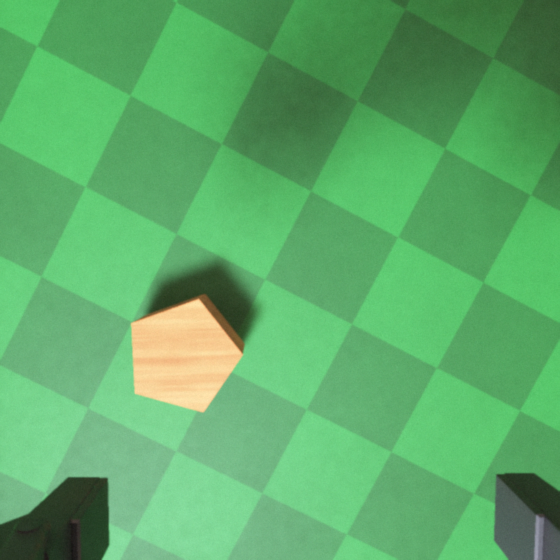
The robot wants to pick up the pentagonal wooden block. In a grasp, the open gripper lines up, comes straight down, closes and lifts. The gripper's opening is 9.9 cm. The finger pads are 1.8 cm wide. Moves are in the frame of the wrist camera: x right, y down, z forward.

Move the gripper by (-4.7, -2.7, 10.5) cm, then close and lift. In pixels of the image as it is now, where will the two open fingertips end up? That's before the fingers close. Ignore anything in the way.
(83, 349) and (299, 349)

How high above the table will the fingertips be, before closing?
2.1 cm

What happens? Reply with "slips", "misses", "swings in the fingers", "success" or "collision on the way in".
success

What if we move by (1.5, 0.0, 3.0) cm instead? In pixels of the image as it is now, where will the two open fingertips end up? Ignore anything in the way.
(188, 467) and (500, 464)

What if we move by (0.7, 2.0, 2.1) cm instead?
(155, 549) and (487, 545)
